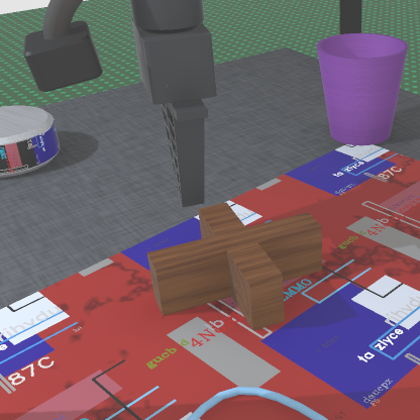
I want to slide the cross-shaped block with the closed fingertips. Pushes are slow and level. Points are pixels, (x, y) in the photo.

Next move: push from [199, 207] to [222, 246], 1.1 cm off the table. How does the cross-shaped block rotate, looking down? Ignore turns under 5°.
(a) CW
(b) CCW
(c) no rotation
c
